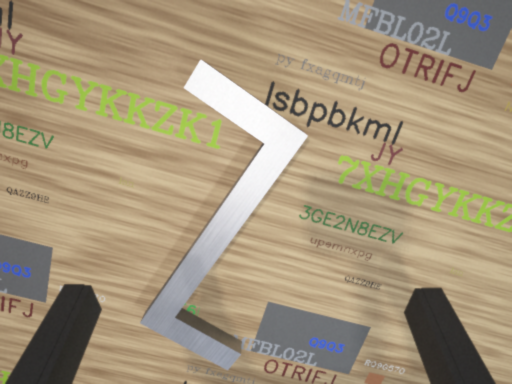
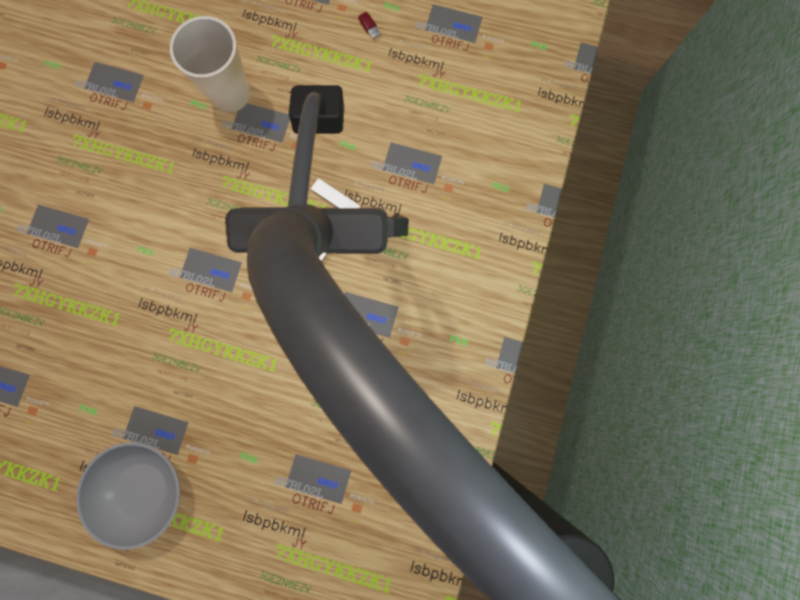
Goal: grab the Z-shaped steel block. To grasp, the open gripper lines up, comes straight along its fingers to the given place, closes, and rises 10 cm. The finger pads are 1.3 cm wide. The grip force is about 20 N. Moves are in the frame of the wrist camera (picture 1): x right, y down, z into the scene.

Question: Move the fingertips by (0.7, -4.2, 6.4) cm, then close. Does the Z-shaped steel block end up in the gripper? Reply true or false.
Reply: false
